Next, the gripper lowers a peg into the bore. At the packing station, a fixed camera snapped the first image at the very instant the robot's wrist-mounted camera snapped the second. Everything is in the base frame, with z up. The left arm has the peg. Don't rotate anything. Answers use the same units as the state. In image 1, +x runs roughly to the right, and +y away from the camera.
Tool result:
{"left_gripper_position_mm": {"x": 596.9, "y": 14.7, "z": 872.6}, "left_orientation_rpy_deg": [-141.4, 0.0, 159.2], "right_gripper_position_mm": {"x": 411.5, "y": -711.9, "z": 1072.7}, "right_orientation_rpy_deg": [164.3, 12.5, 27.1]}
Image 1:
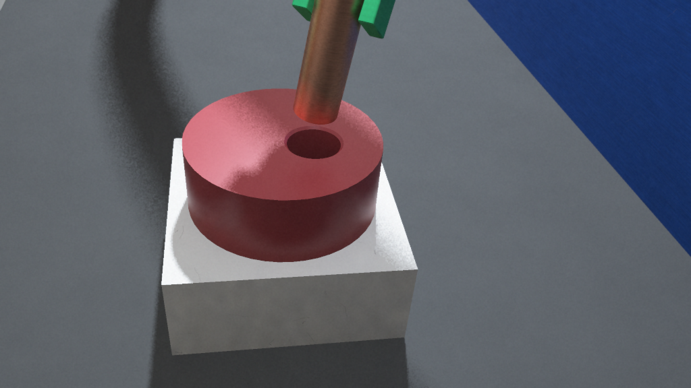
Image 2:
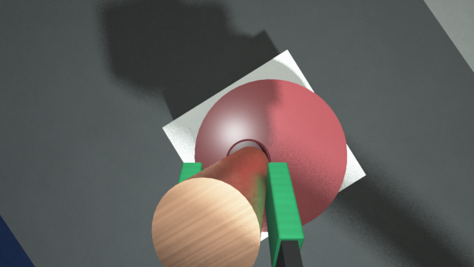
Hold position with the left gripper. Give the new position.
{"x": 596.9, "y": 14.7, "z": 872.6}
